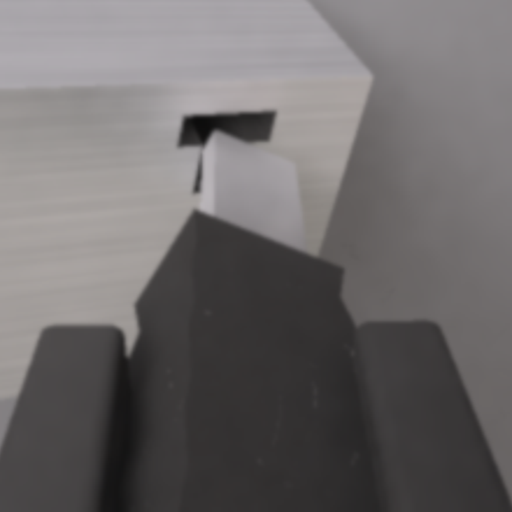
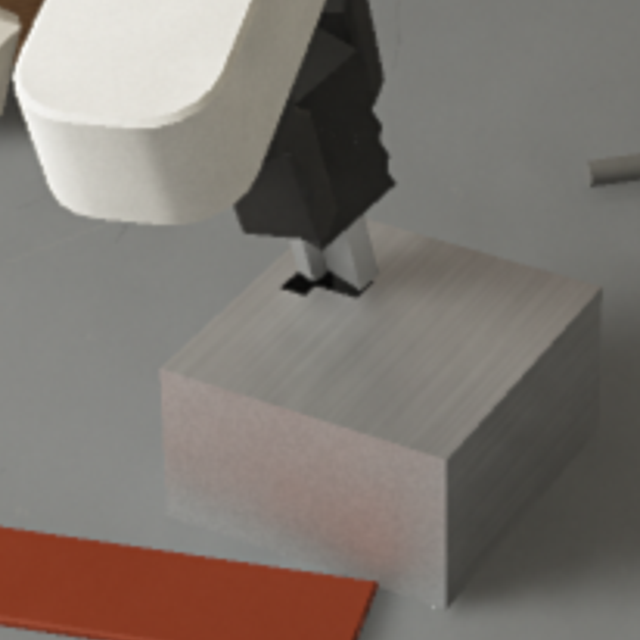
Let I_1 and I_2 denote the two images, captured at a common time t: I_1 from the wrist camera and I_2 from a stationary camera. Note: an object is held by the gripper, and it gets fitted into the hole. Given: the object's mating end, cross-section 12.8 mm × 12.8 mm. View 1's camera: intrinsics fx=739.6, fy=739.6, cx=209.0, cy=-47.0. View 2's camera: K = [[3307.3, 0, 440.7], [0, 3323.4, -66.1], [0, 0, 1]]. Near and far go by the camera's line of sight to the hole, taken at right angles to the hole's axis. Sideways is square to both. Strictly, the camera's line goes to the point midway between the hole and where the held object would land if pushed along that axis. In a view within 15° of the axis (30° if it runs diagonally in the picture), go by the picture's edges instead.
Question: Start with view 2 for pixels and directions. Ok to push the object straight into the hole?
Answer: Not yet. Tilt the object's back end 10 deg right and 16 deg away from the camera, pivoting on its tip. Roll it 16 deg counterclockwise, as seen from its back end. Move the object 2.7 mm left. Then guide it straight in.
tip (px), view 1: [234, 176]
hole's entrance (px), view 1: [222, 153]
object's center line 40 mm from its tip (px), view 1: [241, 453]
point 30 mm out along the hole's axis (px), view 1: [307, 327]
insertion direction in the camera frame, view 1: [-0.31, -0.43, 0.85]
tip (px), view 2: [346, 267]
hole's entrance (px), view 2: [332, 279]
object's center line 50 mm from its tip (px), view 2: [297, 86]
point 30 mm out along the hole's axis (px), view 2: [329, 142]
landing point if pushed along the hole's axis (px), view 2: [346, 279]
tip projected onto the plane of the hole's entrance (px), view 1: [229, 164]
